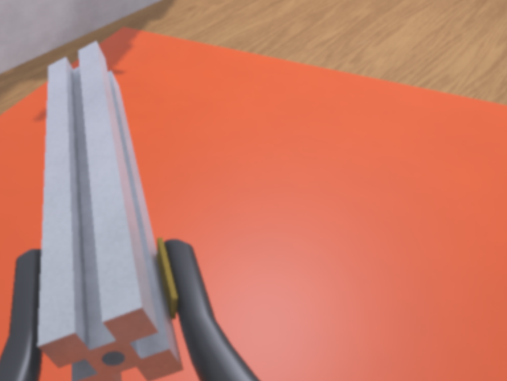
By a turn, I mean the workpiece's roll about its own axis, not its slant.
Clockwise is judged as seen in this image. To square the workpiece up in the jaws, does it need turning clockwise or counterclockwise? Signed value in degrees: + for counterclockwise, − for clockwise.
-24

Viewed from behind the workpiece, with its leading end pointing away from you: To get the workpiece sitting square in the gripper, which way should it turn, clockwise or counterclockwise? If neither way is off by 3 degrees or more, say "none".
clockwise
